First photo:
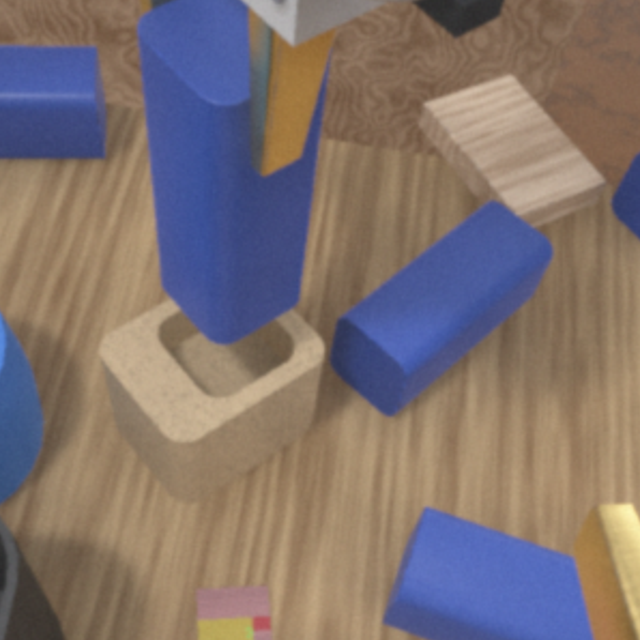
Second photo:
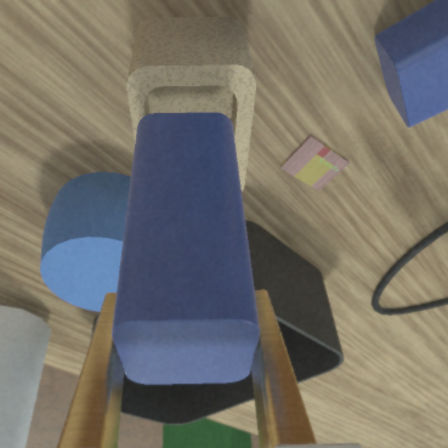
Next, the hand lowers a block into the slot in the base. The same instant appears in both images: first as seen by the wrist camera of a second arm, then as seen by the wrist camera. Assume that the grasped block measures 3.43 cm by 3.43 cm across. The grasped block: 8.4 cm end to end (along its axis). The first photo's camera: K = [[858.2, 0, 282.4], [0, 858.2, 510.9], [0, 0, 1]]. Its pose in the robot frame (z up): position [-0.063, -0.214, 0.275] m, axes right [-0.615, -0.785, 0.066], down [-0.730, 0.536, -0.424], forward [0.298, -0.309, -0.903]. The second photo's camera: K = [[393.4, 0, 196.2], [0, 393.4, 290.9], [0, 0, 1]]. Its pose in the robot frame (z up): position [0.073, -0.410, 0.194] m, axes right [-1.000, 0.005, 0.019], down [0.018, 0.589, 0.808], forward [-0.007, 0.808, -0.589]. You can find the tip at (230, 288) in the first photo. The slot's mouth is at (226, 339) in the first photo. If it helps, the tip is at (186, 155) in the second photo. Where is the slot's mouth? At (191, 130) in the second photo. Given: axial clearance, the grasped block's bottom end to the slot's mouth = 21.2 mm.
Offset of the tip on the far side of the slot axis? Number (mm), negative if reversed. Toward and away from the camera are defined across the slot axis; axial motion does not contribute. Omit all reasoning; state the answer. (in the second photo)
-3.0

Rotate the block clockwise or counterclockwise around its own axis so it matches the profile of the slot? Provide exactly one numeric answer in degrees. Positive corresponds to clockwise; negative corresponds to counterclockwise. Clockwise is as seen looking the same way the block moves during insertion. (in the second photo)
0

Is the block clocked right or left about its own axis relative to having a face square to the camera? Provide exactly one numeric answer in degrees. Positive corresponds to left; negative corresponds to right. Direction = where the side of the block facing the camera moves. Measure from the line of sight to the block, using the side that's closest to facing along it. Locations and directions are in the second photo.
1

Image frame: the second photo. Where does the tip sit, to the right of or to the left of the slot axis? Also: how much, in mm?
Left, 2.2 mm

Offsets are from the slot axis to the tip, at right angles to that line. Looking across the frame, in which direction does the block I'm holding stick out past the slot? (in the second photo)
To the left.
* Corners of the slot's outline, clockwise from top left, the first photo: (147, 328), (237, 277), (305, 350), (214, 406)
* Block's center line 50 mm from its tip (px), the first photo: (232, 159)
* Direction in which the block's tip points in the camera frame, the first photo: [-0.07, 0.42, 0.90]
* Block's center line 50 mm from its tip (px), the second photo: (186, 255)
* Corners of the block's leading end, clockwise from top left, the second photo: (134, 112), (234, 111), (228, 190), (145, 192)
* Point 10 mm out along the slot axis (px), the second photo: (191, 144)
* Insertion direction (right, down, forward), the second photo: [-0.02, -0.81, 0.59]
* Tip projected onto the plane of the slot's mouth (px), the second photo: (185, 124)
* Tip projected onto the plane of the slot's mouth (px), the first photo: (229, 331)

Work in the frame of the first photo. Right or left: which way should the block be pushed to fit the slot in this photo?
It should be pushed to the left.

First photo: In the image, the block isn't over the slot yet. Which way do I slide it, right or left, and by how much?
Left, 1.1 mm
